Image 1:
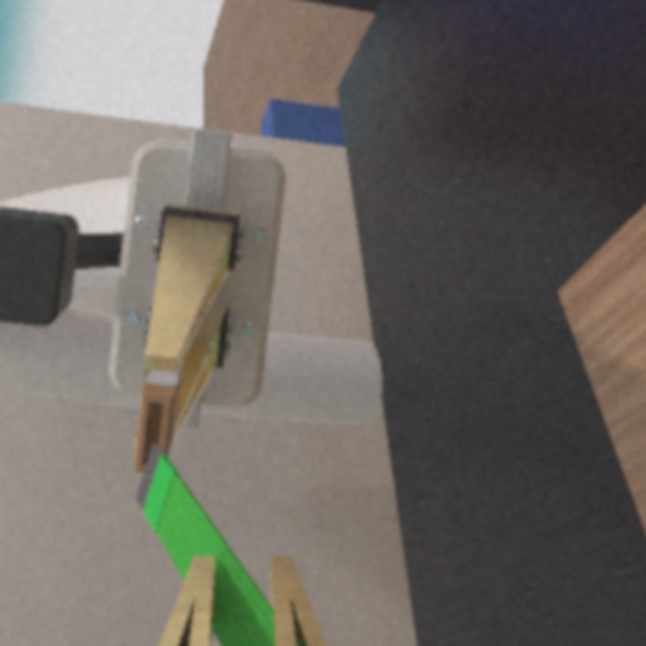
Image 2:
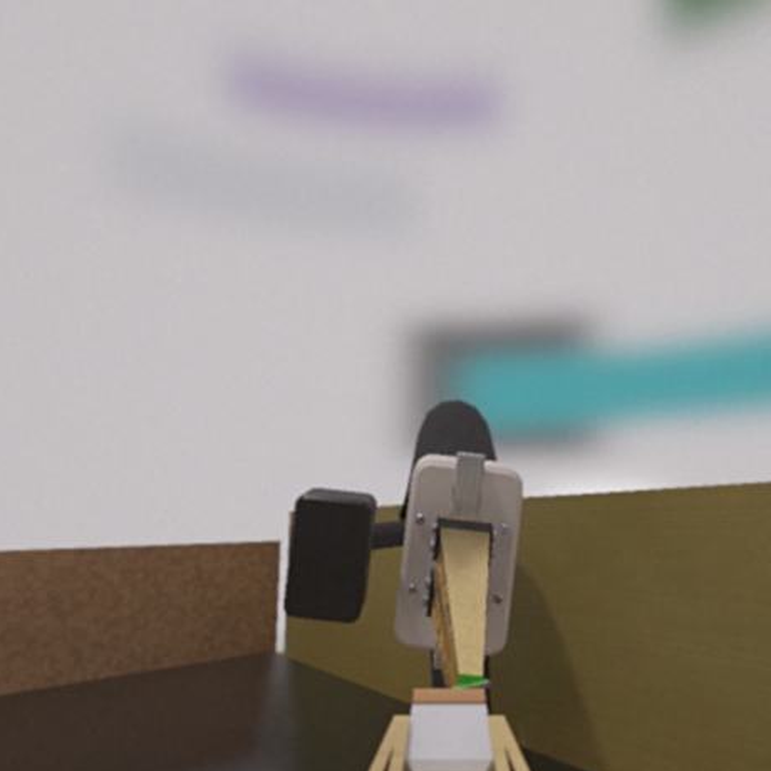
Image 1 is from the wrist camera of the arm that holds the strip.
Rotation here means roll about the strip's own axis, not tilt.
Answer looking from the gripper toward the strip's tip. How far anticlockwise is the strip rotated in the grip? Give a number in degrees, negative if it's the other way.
-19
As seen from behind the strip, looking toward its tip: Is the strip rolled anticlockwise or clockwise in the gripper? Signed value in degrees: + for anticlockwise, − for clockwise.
-19
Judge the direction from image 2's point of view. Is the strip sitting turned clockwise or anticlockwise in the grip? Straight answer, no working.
Anticlockwise
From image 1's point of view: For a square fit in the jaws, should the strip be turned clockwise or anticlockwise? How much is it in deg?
Anticlockwise, 19°
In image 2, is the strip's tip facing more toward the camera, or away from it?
Toward
